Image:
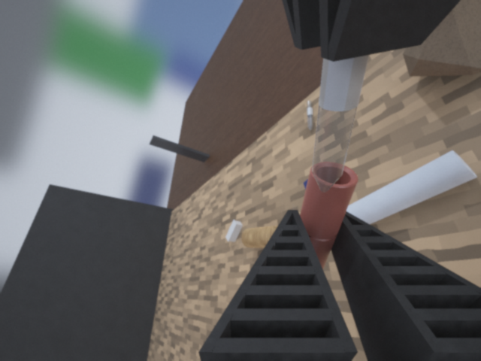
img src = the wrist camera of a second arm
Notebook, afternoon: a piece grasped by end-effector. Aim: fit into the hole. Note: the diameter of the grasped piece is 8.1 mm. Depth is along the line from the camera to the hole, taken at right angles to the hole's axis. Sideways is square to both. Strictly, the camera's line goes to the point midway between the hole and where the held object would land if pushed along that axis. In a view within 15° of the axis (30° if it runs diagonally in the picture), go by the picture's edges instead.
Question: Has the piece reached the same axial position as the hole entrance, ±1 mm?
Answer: Yes
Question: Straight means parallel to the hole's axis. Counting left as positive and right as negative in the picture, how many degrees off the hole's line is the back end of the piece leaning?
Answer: 5°
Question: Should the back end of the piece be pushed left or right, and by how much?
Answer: Right, 5°
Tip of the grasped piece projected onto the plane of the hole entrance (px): (323, 190)
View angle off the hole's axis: 59°
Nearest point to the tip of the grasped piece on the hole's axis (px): (334, 172)
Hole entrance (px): (333, 172)
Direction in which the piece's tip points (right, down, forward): [0.12, 0.76, 0.64]
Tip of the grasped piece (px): (323, 190)
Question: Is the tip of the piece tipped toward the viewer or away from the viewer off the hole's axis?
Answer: Away
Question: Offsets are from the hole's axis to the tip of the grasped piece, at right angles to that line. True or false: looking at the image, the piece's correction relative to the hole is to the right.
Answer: True
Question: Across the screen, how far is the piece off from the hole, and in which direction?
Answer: 1.4 mm to the left
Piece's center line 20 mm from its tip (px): (333, 129)
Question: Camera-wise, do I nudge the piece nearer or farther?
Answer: farther
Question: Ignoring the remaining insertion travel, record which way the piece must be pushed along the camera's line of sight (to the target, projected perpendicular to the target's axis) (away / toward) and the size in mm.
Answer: Away, 11.4 mm
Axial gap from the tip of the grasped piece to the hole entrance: 0.3 mm
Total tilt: 8°
